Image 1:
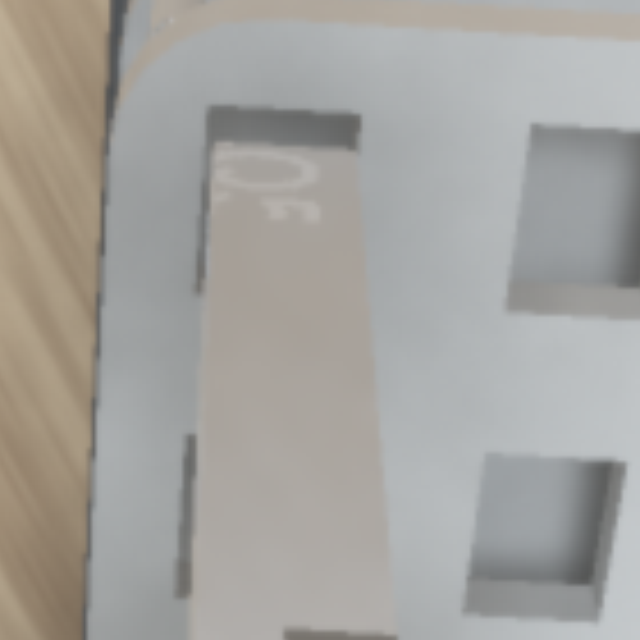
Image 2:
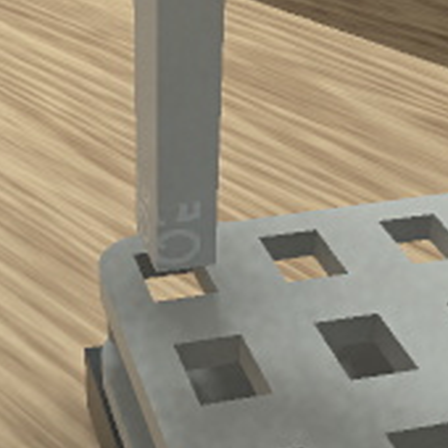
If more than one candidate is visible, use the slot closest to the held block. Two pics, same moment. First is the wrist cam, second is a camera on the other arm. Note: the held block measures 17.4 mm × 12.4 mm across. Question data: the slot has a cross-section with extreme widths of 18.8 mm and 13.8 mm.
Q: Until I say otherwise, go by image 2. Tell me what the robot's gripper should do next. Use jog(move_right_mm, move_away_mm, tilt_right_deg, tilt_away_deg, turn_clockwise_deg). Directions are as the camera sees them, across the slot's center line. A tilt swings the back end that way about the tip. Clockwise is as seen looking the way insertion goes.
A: jog(0.0, 0.0, 0, 0, 0)
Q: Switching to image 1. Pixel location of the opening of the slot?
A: (276, 205)
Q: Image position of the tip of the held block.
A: (277, 236)
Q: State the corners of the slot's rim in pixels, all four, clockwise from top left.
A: (207, 104), (361, 113), (342, 302), (194, 293)
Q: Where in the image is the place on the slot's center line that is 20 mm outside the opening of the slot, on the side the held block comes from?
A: (278, 303)
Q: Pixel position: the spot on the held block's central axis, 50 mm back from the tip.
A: (282, 533)
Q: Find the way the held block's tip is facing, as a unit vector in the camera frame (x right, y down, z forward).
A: [0.04, -0.53, 0.85]
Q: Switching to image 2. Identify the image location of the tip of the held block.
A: (174, 246)
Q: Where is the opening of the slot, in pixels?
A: (174, 272)
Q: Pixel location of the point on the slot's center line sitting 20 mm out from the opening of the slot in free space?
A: (175, 190)
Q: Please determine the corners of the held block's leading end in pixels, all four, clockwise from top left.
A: (136, 229), (191, 222), (215, 264), (156, 273)
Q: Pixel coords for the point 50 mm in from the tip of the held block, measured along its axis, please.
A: (177, 16)
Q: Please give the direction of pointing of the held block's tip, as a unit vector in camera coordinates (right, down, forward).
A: [0.00, 0.83, 0.56]
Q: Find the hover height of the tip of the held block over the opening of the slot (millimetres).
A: 6.5 mm
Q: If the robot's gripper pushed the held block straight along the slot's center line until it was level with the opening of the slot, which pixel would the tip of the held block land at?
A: (174, 272)
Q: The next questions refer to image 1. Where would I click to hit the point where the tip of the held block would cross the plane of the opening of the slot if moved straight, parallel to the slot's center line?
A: (276, 205)
